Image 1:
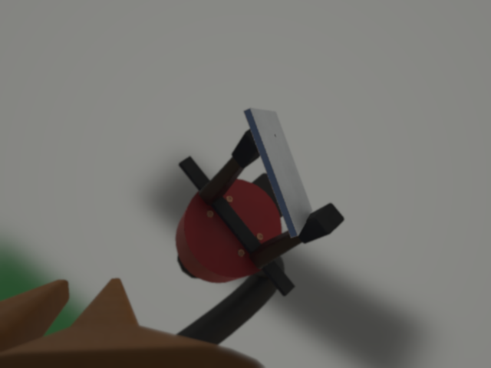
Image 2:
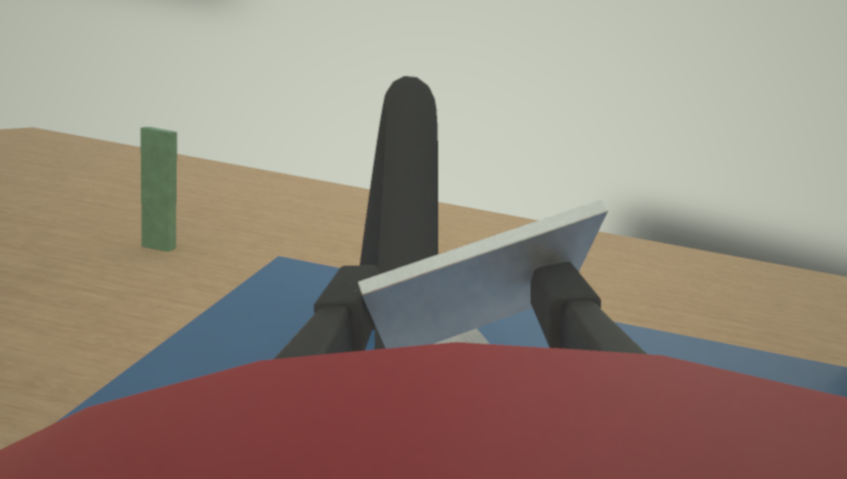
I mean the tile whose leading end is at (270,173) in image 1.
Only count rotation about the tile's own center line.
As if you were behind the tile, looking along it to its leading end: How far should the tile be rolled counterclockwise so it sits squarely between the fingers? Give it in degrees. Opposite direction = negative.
-20

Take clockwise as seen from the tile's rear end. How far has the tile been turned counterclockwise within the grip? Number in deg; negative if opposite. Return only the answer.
+20

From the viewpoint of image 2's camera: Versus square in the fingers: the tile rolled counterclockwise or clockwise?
counterclockwise

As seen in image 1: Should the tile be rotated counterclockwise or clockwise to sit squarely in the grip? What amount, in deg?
counterclockwise, 20°
